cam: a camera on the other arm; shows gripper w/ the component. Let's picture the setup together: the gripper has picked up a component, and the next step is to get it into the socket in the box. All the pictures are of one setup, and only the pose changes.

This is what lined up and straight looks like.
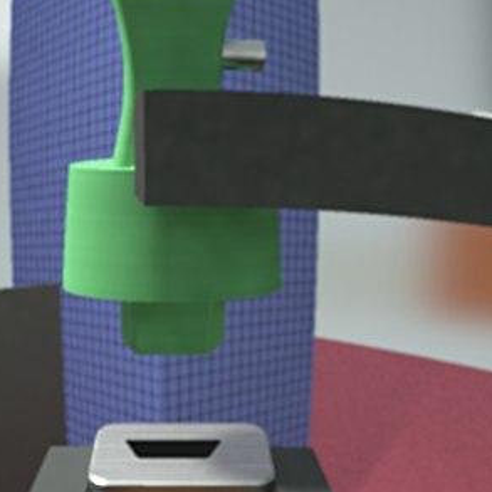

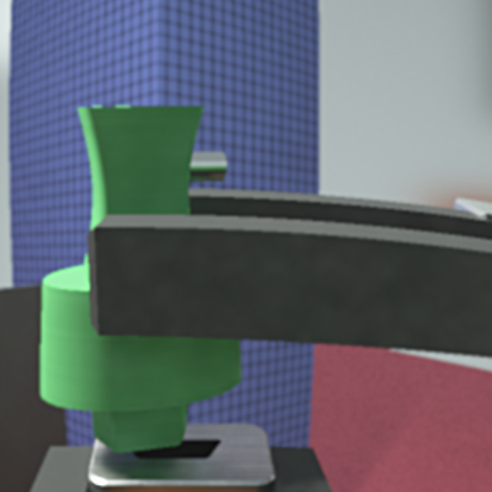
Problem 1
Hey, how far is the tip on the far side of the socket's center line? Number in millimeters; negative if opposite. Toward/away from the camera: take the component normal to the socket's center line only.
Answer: 0.6
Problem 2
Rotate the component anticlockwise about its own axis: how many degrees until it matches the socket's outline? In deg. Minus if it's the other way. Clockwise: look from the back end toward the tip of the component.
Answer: -15
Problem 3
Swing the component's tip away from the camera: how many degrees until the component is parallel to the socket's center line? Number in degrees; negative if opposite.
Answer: 1

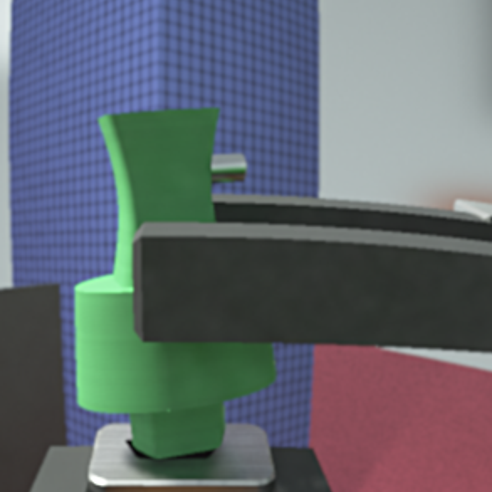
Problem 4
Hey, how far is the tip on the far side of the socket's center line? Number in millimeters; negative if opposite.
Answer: -0.4
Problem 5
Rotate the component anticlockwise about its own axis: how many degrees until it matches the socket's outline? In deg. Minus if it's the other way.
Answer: -15
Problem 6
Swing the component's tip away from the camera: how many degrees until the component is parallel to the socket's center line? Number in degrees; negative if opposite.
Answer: 5

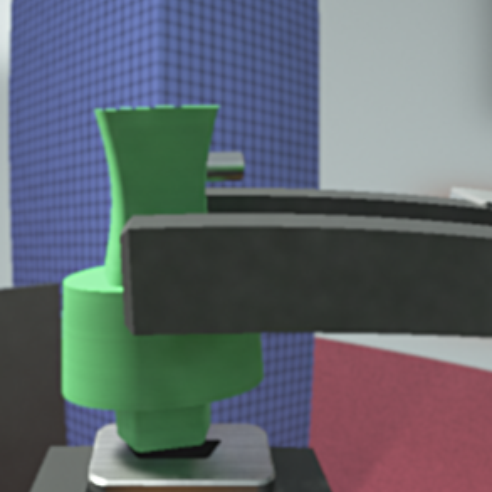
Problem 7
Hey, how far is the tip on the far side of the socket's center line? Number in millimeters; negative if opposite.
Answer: 1.4
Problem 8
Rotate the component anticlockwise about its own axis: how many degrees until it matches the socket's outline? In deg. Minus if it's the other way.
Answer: -11
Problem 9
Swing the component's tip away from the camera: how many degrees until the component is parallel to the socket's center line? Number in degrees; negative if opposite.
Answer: 0

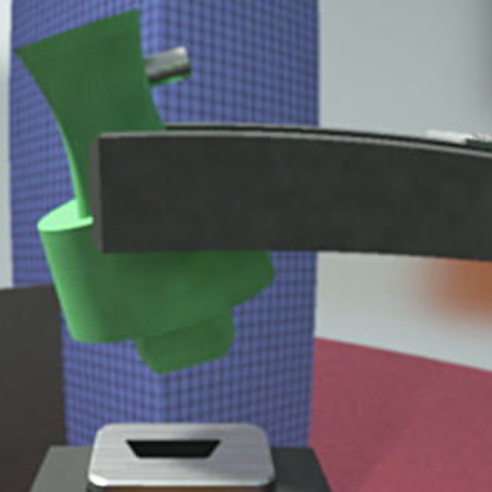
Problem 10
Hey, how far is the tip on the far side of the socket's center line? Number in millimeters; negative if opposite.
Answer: 3.6
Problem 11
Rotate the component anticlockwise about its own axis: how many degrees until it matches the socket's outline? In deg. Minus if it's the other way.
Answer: -4
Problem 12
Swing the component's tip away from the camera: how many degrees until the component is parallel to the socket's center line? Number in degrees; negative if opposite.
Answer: -9

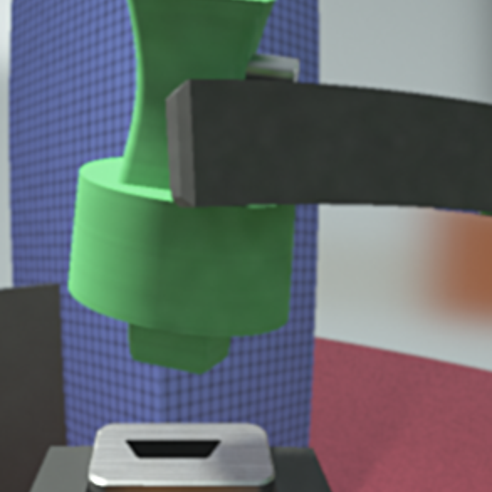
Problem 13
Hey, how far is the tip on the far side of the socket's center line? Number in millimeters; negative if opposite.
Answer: -2.3
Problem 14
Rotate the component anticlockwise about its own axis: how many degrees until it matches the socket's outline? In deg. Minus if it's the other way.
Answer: 15
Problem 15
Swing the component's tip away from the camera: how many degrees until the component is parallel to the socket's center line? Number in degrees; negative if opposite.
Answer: -11

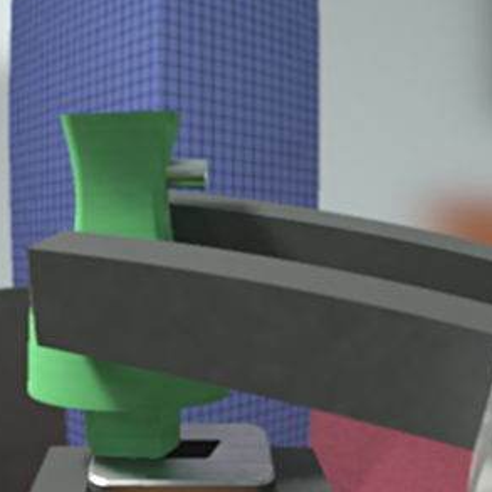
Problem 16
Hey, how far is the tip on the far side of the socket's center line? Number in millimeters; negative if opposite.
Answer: -0.9
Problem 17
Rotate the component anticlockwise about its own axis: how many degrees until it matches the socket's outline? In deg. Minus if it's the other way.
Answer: 6
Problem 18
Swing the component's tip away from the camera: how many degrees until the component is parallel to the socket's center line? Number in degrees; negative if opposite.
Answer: 6
